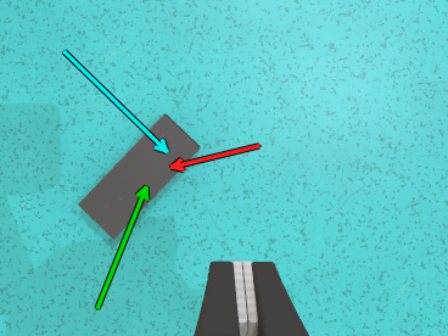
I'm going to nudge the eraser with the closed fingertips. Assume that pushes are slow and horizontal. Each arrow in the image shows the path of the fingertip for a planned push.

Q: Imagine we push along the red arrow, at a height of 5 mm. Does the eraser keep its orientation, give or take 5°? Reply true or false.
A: false
